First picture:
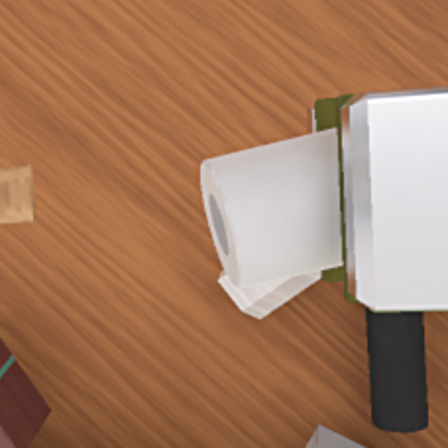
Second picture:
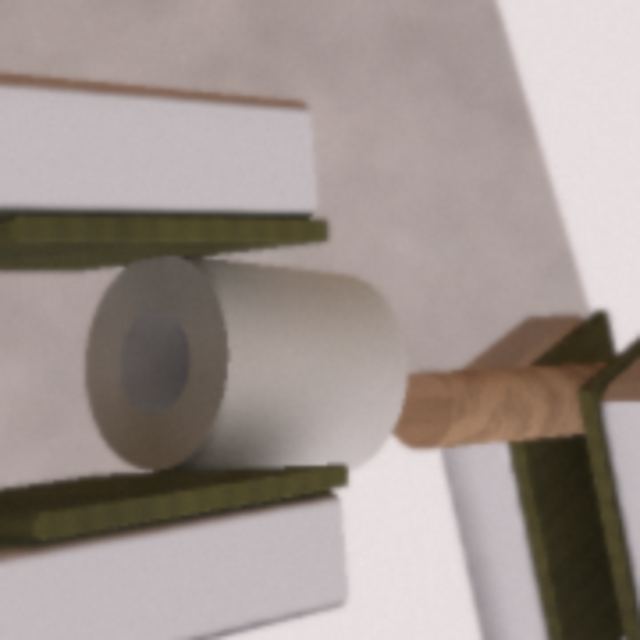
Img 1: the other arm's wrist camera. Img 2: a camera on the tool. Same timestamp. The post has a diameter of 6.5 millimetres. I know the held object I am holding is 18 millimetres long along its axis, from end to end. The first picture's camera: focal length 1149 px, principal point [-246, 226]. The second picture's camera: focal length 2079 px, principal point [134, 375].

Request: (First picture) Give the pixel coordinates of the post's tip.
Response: [32, 193]
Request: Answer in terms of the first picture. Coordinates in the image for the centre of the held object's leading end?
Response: [218, 224]
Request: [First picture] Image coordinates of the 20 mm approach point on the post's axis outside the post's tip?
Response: [218, 180]
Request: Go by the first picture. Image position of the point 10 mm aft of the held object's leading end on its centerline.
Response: [311, 202]
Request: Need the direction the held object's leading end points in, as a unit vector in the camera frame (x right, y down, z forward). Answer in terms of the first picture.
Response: [-0.94, 0.24, 0.23]
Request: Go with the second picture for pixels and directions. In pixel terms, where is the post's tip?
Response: [419, 411]
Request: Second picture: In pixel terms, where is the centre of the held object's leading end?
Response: [334, 374]
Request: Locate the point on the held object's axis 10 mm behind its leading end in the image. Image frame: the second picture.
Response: [236, 367]
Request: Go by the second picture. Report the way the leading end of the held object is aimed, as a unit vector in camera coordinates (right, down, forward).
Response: [0.76, 0.05, 0.65]
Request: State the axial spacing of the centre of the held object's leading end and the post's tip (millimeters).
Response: 20.0 mm
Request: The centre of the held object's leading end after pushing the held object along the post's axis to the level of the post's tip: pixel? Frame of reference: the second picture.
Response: [470, 368]
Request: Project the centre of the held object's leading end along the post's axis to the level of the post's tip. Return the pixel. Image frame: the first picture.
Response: [37, 234]
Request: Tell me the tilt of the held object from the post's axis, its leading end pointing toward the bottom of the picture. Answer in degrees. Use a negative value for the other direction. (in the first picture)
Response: +10
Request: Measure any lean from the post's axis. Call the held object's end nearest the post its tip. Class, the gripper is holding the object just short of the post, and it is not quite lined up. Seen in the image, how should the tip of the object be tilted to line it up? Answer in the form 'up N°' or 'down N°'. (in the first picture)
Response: up 10°
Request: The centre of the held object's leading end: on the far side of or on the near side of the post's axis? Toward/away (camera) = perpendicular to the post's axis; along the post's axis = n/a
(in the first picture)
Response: far side
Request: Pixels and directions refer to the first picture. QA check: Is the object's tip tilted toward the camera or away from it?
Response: The tip is tilted 4° toward the camera.
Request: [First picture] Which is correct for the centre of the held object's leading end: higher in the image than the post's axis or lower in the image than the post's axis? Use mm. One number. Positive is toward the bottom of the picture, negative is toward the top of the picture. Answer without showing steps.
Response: +4.9
